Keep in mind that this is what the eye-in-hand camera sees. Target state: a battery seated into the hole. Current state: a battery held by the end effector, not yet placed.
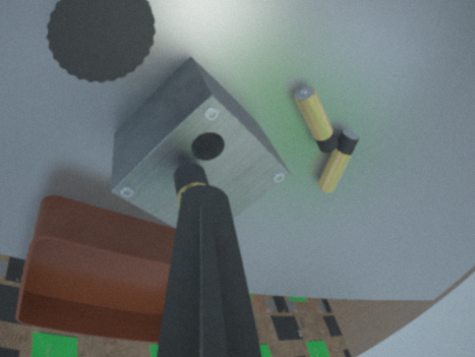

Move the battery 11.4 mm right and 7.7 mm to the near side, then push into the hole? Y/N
Yes. It's already straight, so go ahead.
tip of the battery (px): (189, 175)
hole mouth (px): (208, 146)
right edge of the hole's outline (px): (224, 141)
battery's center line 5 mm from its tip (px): (191, 182)
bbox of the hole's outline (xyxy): [191, 132, 224, 160]
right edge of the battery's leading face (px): (204, 170)
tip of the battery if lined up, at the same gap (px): (210, 154)
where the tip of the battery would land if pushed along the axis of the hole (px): (187, 167)
